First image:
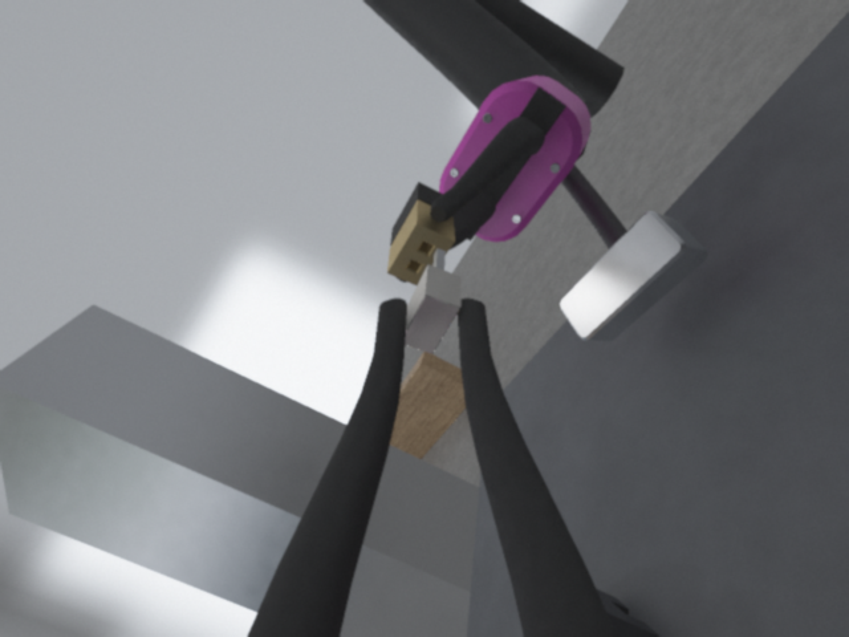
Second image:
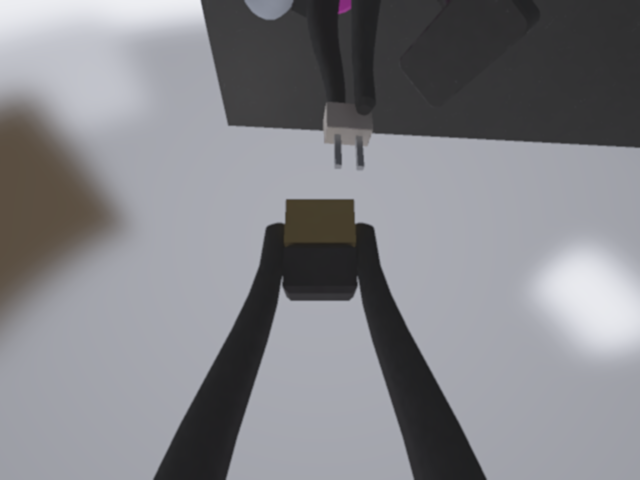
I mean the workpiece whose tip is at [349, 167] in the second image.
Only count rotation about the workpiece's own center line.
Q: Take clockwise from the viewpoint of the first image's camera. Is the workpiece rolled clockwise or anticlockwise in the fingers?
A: Clockwise

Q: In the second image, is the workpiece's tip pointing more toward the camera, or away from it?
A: Toward

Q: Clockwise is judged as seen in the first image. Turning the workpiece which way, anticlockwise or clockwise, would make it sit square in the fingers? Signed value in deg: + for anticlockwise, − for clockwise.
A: 23

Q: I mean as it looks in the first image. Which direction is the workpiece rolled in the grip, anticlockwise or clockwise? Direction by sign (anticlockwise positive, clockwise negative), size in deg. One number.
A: -23

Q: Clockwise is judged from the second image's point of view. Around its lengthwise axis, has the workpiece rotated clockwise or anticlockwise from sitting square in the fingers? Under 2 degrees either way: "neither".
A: Anticlockwise
